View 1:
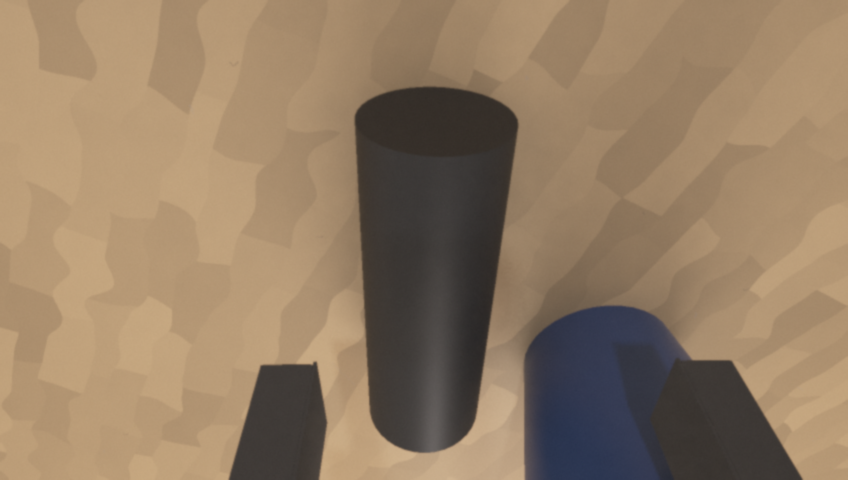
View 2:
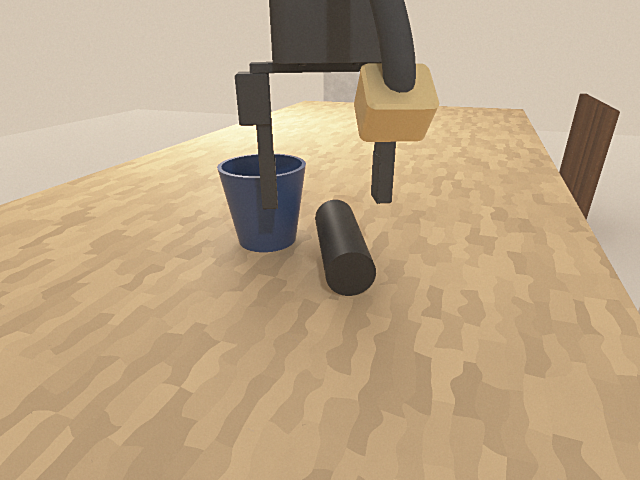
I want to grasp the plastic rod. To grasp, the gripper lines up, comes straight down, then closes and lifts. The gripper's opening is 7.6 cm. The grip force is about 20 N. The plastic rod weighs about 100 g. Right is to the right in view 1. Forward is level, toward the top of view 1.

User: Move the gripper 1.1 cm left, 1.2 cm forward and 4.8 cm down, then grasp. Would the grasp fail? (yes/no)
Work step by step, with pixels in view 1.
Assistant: Open fingertips: (302, 224) and (573, 223)
Their height above the table: 1.0 cm
Way in: clear.
The fingers overlap it by 2.7 cm from their tips.
Width at the pads: 3.7 cm
Once gripped, the pads press on it head-on.
Weight: about 100 g
Center of mass: (428, 290), 1.7 cm horizontally from the middle of where it's gripped
The pads can hold that.
Answer: no
